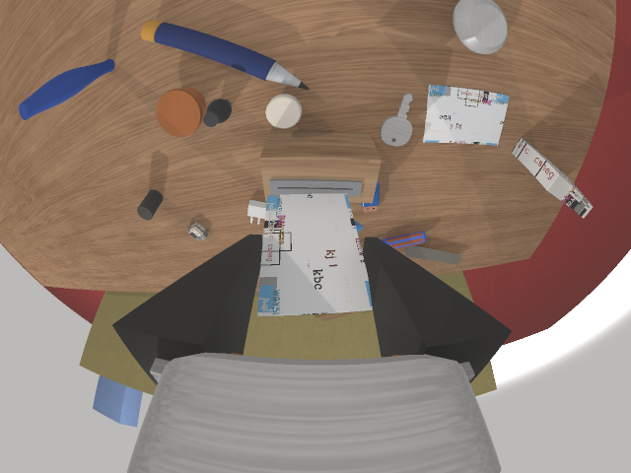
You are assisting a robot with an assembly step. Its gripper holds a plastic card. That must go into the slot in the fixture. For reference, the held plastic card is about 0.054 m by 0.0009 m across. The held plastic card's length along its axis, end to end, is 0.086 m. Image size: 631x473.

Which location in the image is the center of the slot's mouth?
(315, 188)

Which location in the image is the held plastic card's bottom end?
(307, 194)

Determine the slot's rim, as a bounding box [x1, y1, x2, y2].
[279, 187, 351, 190]

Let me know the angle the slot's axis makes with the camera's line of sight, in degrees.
36.3°

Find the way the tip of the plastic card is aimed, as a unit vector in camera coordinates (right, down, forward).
[-0.07, -0.74, 0.67]

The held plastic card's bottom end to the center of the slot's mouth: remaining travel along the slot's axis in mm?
11.5 mm

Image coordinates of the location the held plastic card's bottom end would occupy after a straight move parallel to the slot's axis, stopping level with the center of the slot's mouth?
(307, 184)

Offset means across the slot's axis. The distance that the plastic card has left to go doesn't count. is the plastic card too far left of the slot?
yes

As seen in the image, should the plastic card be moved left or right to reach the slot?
Right

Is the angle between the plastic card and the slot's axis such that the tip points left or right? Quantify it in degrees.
Left, 4.3°

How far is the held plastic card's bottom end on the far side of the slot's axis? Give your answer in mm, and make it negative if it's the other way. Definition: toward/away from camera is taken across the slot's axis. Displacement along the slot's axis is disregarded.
-3.5

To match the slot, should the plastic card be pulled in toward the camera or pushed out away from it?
Pushed out
